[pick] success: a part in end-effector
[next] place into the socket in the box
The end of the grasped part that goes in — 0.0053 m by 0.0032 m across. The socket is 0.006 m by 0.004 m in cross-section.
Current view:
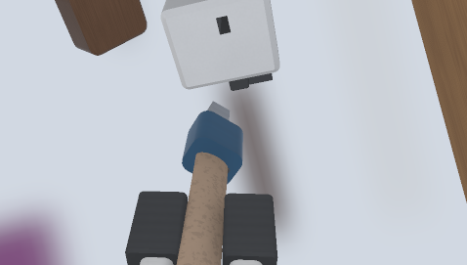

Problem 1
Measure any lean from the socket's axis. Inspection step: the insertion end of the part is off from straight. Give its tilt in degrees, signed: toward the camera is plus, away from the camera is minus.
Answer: -4.8°
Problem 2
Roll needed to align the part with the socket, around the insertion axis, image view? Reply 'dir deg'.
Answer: cw 46.0
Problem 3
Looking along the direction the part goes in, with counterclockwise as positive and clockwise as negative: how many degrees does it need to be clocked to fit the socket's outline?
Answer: -46.0°
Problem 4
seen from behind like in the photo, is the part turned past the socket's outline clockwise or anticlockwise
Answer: anticlockwise
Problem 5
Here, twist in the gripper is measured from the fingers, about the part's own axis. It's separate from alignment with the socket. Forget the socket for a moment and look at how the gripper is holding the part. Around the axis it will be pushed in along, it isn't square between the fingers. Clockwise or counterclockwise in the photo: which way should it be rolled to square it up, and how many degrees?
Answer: counterclockwise, 30.3 degrees
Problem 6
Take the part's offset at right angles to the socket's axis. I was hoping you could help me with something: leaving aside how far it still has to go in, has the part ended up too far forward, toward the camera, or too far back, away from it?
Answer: back
